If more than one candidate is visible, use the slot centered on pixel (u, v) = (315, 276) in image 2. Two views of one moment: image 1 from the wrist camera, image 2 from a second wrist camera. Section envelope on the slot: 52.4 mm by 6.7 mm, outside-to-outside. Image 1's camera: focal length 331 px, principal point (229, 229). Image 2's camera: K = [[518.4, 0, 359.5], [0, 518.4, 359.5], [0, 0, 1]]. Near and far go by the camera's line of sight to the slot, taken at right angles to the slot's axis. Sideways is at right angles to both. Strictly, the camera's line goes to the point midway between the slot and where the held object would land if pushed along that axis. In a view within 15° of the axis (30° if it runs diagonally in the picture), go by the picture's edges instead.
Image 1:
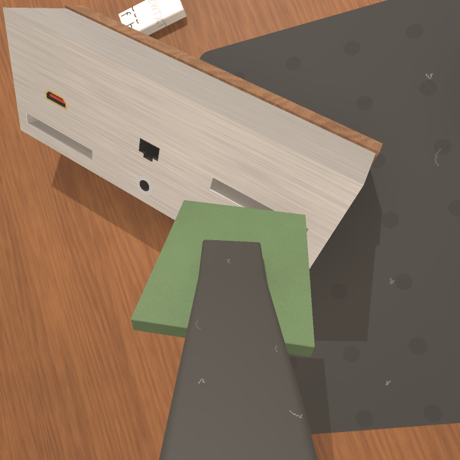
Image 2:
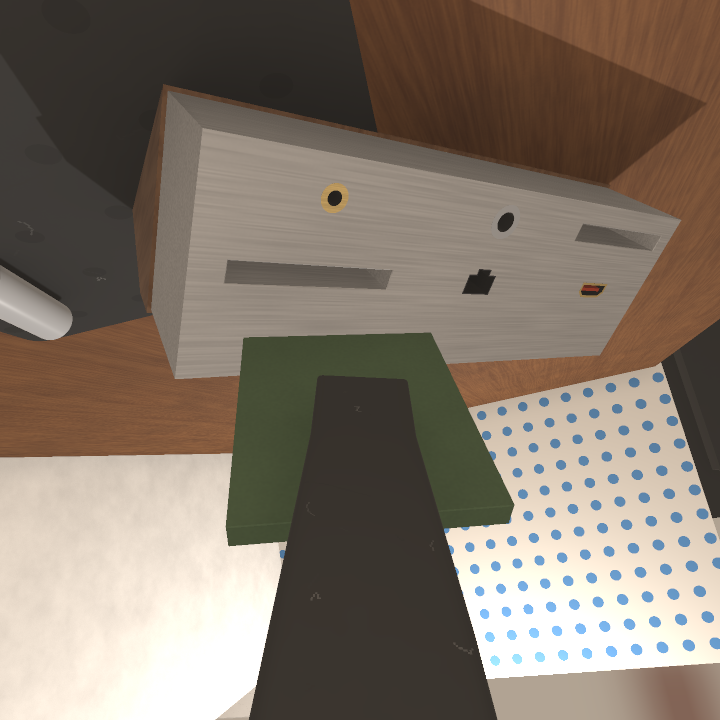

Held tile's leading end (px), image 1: (243, 212)
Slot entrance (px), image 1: (256, 208)
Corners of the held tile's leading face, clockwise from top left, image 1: (184, 199), (305, 214), (303, 224), (184, 209)
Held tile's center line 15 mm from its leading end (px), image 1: (239, 234)
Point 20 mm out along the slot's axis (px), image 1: (239, 228)
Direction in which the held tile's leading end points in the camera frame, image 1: [0.14, -0.62, 0.78]
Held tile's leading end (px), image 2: (339, 342)
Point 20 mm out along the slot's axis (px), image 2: (344, 311)
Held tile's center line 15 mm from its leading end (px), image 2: (345, 374)
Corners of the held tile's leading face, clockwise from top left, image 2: (243, 337), (430, 332), (428, 347), (244, 353)
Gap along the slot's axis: 21 mm
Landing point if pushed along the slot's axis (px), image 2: (310, 305)
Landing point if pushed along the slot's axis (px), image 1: (262, 192)
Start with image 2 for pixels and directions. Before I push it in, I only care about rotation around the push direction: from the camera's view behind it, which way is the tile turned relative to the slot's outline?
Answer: Counterclockwise
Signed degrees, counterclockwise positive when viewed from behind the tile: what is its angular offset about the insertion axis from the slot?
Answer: +13
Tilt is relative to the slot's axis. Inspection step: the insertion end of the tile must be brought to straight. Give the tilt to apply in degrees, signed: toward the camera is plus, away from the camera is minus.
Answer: 14°
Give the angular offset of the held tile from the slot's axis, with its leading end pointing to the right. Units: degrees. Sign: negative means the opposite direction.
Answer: 14
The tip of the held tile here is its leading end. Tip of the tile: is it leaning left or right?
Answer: Right.
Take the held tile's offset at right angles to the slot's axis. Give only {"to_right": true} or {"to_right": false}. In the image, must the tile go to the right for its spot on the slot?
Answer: {"to_right": true}
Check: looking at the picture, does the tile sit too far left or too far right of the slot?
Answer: Too far left
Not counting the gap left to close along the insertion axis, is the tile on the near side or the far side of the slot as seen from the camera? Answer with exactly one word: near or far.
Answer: far
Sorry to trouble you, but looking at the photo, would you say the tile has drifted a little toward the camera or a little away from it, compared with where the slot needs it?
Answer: away
